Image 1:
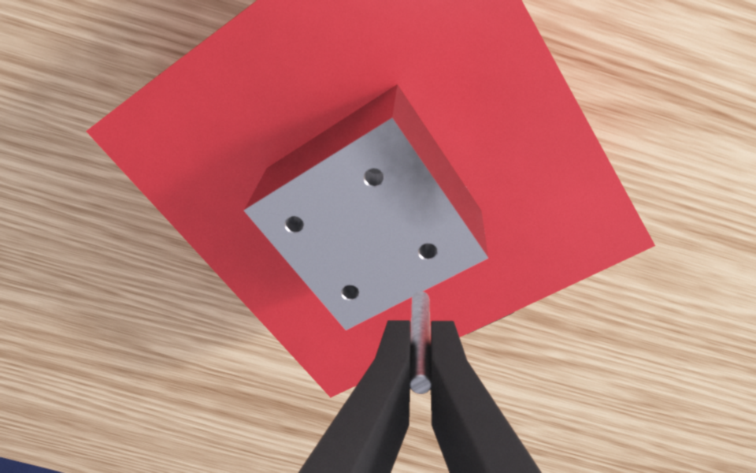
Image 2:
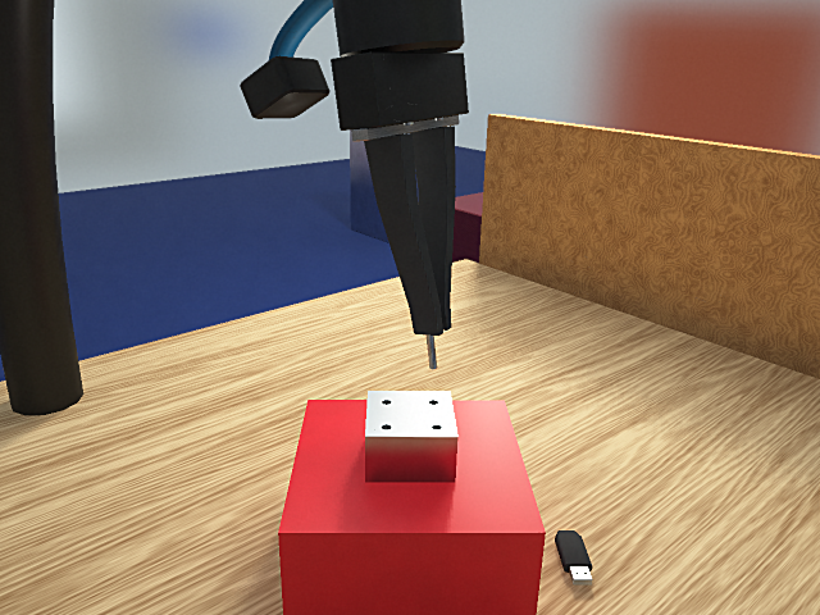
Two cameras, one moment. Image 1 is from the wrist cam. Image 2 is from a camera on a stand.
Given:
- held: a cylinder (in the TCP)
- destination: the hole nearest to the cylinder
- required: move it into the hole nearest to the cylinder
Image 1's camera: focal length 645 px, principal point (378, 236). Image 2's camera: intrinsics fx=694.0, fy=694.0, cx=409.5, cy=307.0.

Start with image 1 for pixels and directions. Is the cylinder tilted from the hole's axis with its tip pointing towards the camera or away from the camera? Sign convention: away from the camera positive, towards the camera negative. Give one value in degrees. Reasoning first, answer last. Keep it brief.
If it were straight, the cylinder would be seen about 35° from end-on
It's seen about 26° from end-on
Its back end leans 35 - 26 = 9° towards the camera, so its tip points away from the camera
=> 9
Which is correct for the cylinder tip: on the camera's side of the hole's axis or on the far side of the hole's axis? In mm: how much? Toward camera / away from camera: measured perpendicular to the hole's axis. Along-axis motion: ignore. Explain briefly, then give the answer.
Image 1: tip at (420, 298), hole at (428, 251)
Image 2: tip at (433, 368), hole at (433, 402)
Let g be the gap along the axis, d the offset away from image 1's camera, and s the offset to the right in image 1
s ≈ -2.0 mm
In image 1 it looks 13.3 mm out along the axis: 0.52 g + 0.85 d + 0.01 s = 13.3
In image 2 it looks 21.3 mm out along the axis: 0.87 g - 0.24 d + 0.43 s = 21.3
Solving: g = 25.5 mm, d = 0.1 mm
=> Far side, 0.1 mm
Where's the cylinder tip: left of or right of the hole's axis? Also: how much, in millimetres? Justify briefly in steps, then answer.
Tip at (420, 298), hole at (428, 251)
Gap along the axis ≈ 25.5 mm
Pushed straight in, it lands at (421, 251)
Its miss has a component of 6.3 px left
Scale that way ≈ 3.18 px/mm
Offset = 6.3 / 3.18 = 2.0 mm
=> Left, 2.0 mm
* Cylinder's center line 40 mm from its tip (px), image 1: (420, 377)
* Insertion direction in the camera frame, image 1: [0.07, -0.50, 0.86]
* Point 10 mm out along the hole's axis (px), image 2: (434, 388)
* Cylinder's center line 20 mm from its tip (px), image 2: (430, 338)
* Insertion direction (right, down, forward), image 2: [-0.02, 0.93, 0.37]
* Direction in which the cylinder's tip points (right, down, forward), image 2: [0.11, 0.95, 0.28]
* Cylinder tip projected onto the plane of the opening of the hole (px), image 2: (432, 403)
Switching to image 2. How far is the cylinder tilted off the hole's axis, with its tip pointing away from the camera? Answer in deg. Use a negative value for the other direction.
-5
